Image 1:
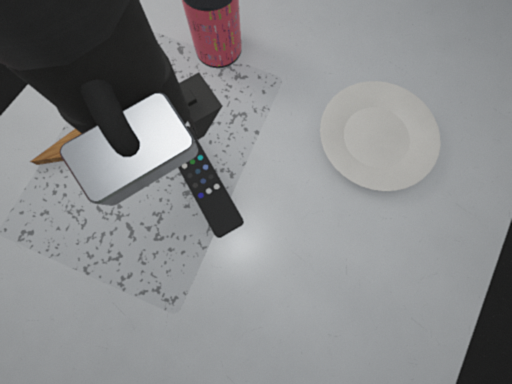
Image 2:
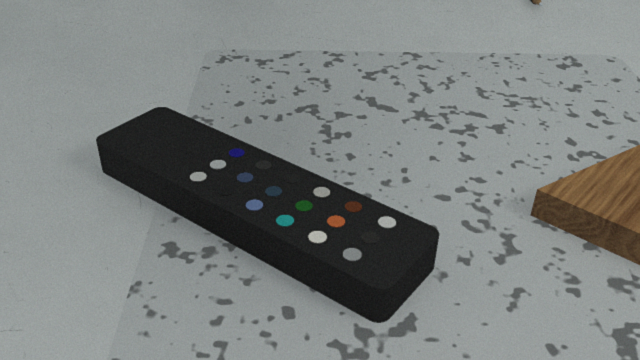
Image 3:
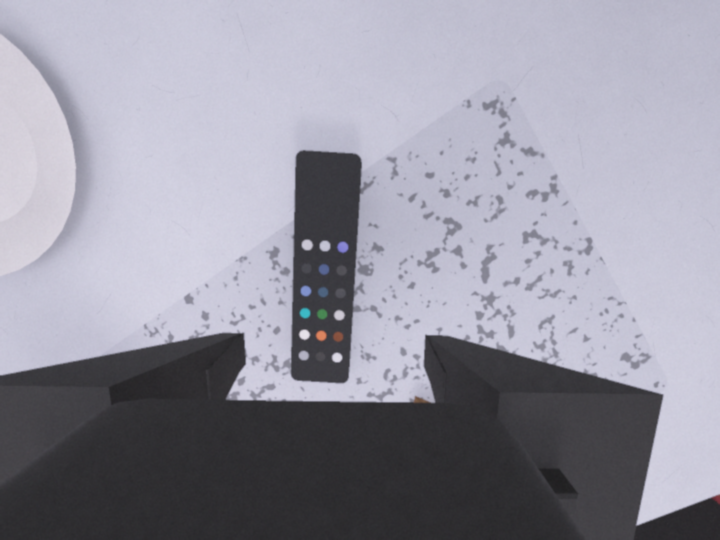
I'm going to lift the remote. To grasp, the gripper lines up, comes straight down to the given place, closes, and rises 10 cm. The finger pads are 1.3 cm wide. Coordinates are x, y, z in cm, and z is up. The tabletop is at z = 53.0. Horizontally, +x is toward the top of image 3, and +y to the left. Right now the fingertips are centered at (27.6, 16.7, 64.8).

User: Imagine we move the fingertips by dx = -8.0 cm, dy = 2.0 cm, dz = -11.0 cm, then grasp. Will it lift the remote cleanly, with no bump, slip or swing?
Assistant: No.
